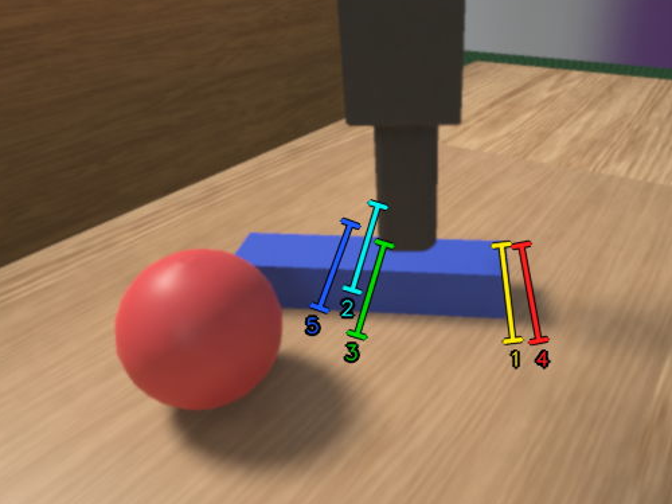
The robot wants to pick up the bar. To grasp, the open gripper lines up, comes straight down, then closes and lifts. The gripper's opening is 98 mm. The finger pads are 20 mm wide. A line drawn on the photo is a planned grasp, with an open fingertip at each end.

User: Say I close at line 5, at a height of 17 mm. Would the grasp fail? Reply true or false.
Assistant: false
